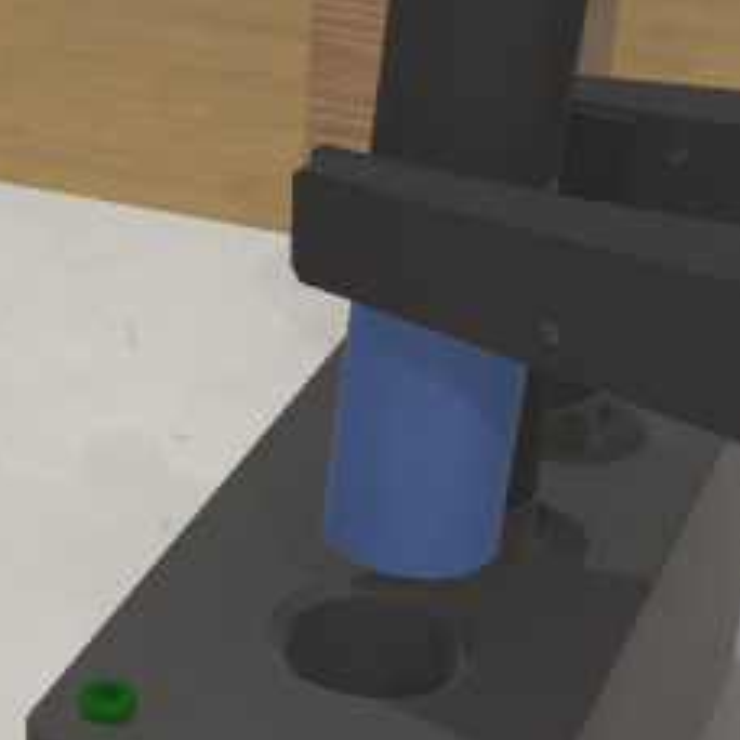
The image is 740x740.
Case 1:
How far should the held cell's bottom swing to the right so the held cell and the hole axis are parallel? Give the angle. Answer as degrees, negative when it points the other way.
+3
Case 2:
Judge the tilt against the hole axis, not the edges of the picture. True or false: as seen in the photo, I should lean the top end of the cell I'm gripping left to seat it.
True
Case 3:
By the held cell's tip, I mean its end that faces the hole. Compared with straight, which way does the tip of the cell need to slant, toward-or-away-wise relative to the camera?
Away from the camera
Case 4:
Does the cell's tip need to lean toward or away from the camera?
It needs to lean away from the camera.
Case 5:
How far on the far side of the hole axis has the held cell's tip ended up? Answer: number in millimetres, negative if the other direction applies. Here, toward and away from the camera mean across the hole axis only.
+5
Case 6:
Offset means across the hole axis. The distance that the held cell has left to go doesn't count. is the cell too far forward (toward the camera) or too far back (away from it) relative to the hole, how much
too far back, 5 mm
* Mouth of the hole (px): [371, 635]
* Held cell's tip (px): [409, 537]
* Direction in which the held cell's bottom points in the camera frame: [-0.03, 0.88, 0.48]
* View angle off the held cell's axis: 61°
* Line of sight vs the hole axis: 56°
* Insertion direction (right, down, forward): [0.02, 0.87, 0.50]
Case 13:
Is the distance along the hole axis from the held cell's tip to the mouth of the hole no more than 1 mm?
No
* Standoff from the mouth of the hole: 7 mm
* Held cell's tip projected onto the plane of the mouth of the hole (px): [403, 604]
